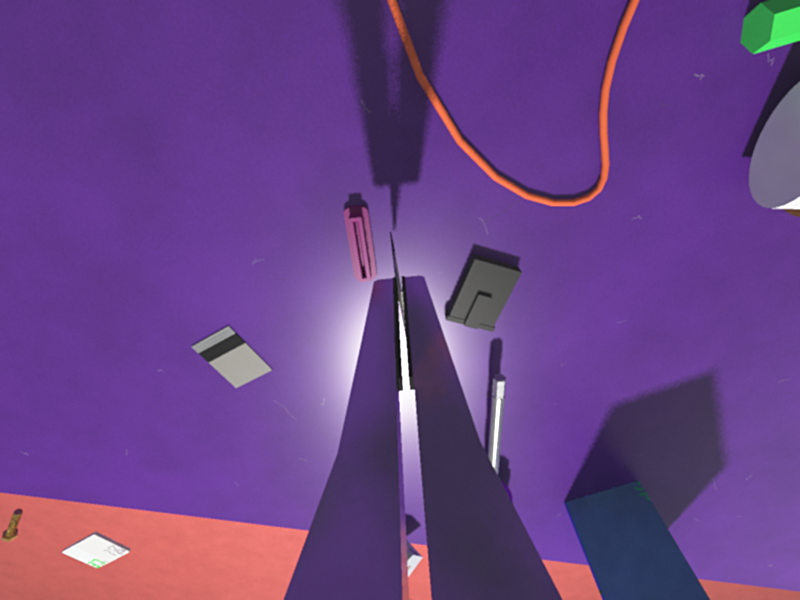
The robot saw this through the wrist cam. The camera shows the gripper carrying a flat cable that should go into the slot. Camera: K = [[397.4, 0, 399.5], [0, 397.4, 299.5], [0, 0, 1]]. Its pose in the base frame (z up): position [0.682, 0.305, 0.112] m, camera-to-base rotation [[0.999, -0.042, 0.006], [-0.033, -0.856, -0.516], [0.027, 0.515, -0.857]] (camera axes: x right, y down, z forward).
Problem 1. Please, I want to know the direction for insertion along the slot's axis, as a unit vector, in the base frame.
[0.00, 0.00, -1.00]
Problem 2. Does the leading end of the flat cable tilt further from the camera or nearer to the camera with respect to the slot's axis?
nearer
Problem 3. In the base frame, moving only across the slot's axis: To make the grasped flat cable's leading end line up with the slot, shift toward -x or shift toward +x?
-x
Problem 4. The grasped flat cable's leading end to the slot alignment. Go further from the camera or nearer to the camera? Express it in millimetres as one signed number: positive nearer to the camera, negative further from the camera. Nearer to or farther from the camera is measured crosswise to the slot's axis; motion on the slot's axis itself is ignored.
-2.9
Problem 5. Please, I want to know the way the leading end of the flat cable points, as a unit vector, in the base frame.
[-0.09, 0.23, -0.97]
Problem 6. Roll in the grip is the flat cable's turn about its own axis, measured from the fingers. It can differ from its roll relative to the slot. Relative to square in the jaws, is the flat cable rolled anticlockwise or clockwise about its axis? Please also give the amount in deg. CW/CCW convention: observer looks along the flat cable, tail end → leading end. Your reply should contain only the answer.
clockwise, 1 degree
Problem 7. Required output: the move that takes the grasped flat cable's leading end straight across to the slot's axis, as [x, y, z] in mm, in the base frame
[-11.6, -1.5, 0.0]
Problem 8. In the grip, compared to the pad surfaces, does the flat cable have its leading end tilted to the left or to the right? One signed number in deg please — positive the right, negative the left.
-4
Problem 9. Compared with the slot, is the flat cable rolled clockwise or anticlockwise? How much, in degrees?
0 degrees
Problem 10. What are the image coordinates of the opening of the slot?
(360, 251)
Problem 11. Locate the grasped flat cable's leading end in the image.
(393, 257)
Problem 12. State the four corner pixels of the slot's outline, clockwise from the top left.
(353, 222), (357, 222), (366, 277), (362, 278)
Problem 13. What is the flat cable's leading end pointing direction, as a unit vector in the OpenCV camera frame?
[-0.12, -0.69, 0.71]
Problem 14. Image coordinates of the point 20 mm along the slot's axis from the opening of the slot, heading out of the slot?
(356, 278)
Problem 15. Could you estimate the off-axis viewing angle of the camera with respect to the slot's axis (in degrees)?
24 degrees
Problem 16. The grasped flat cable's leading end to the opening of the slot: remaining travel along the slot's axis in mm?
9.9 mm
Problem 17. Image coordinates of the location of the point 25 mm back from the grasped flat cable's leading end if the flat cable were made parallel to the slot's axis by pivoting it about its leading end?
(394, 296)
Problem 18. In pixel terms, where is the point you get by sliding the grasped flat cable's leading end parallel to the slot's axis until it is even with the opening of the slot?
(393, 245)
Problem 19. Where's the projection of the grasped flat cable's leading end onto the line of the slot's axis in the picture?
(358, 263)
